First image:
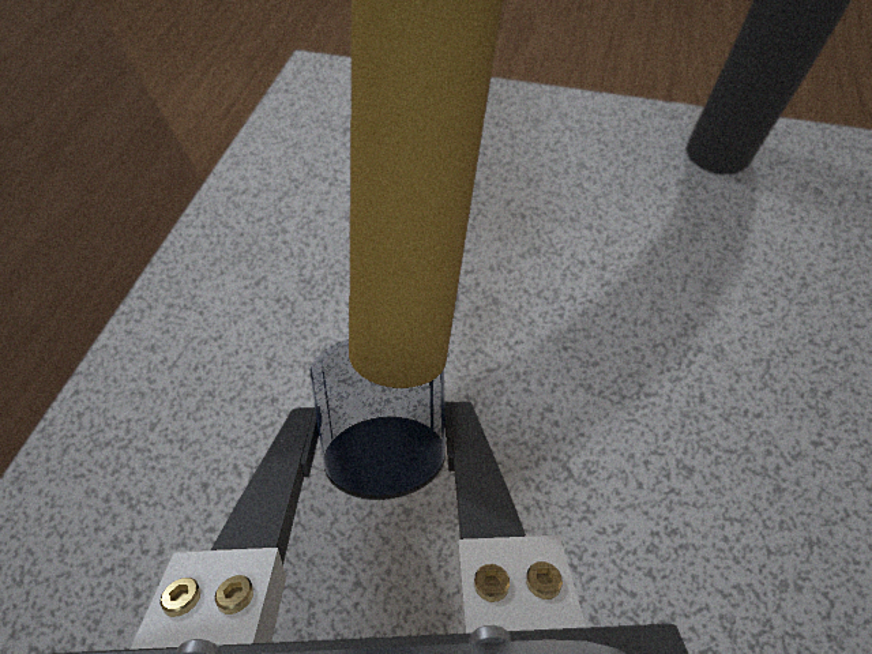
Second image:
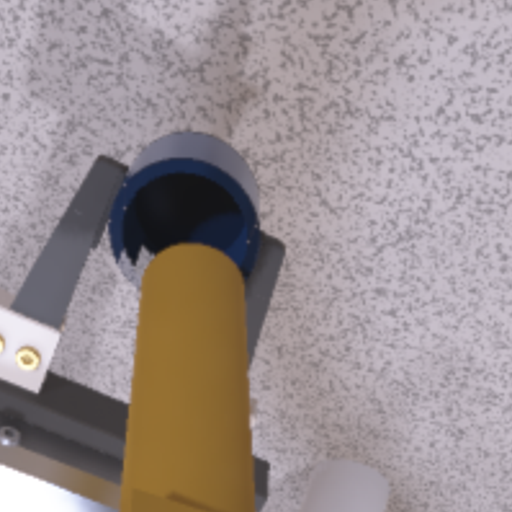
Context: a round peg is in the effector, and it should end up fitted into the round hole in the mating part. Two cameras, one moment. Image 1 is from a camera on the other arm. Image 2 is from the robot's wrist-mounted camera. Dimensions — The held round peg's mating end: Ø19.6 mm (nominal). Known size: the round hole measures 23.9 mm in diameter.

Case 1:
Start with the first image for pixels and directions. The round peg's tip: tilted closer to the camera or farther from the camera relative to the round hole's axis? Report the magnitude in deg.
Farther, 11 degrees
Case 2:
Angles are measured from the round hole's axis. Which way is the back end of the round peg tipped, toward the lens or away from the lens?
Toward the lens
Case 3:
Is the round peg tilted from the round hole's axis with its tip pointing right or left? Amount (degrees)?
Left, 6 degrees
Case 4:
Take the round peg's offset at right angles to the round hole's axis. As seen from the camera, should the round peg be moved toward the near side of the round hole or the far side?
far
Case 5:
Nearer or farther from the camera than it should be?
nearer
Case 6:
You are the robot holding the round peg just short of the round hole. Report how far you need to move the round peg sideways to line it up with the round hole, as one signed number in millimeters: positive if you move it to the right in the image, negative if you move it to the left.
-4.2 mm
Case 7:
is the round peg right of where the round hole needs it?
yes
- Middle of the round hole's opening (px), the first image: (377, 362)
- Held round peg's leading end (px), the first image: (397, 362)
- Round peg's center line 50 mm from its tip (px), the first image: (419, 97)
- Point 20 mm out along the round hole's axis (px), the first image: (370, 275)
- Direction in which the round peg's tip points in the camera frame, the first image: [-0.11, 0.81, 0.58]
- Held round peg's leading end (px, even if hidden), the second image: (193, 284)
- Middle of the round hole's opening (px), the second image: (184, 236)
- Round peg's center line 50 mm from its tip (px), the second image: (189, 458)
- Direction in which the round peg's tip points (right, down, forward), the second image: [-0.08, -0.69, 0.72]
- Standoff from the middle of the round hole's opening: 3.7 mm
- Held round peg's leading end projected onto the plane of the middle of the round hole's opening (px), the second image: (194, 278)
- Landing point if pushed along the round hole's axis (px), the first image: (398, 377)
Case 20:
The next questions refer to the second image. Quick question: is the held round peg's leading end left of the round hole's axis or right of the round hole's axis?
Right
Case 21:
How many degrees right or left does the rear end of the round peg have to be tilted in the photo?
4° left.
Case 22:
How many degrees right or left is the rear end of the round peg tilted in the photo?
4° right.
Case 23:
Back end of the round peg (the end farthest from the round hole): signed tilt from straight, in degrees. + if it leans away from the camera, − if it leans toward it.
12°
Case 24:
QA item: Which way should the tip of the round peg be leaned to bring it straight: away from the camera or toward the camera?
The tip should be leaned 12° away from the camera.
